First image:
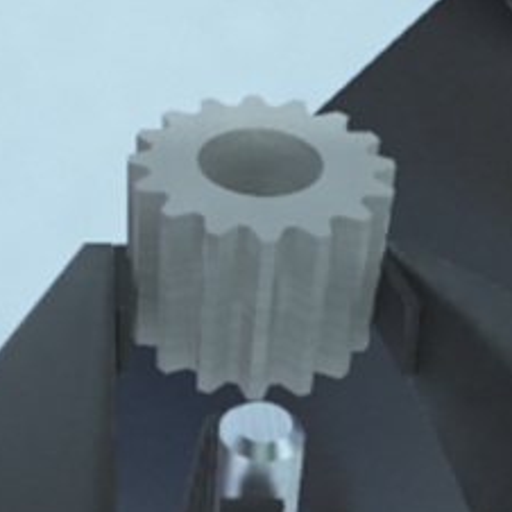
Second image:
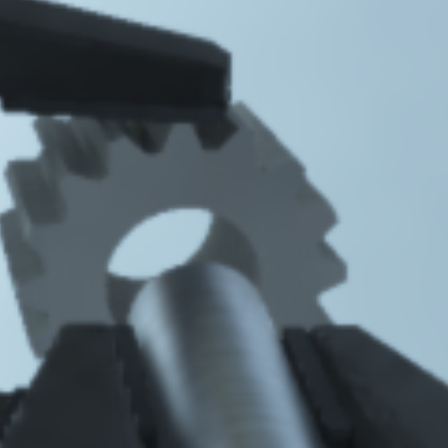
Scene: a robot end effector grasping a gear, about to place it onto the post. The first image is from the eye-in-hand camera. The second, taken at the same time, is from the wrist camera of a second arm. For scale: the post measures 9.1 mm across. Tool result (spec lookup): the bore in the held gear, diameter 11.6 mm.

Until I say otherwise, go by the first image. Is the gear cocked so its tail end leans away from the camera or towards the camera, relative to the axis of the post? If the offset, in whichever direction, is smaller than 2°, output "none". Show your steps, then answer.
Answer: Leading end at x=247, y=312
10 mm back along its center line: x=253, y=234
If it were straight, that would be at x=253, y=229
The difference has a component of 4.4 px towards the camera
At about 5.5 px/mm, that's 4.4 / 5.5 = 0.8 mm
Its tail end leans asin(0.8 / 10) = 5° that way, so its leading end points away from the camera
=> towards
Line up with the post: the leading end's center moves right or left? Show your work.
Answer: Leading end at x=247, y=312, post at x=262, y=421
Gap along the axis ≈ 14.0 mm
Pushed straight on, it lands at x=239, y=416
Its miss has a component of 23.2 px left
Scale that way ≈ 9.4 px/mm
Offset = 23.2 / 9.4 = 2.5 mm
=> right
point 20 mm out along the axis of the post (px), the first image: x=275, y=267
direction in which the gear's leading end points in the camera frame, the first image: [0.02, 0.83, 0.56]
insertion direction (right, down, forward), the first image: [0.01, 0.87, 0.50]
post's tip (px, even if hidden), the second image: x=195, y=320
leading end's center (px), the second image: x=183, y=284
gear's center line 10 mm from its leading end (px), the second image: x=160, y=243
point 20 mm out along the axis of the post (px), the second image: x=166, y=229
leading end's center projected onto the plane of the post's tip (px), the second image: x=205, y=354
